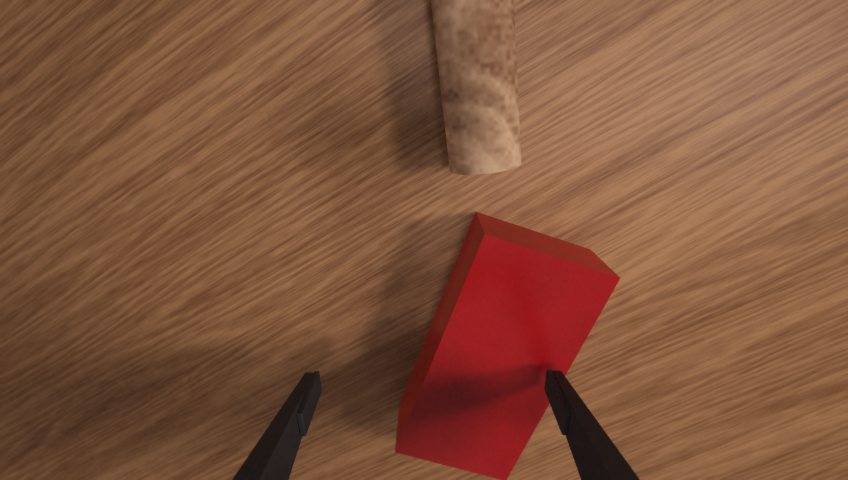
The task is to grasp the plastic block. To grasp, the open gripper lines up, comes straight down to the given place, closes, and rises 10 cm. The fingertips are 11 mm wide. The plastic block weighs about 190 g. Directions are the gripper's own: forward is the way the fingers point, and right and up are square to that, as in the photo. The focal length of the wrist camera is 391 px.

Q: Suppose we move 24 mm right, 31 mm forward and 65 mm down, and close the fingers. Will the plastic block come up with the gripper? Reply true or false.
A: false

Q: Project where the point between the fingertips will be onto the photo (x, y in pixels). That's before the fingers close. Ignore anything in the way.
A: (476, 436)

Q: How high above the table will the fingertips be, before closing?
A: 5 mm
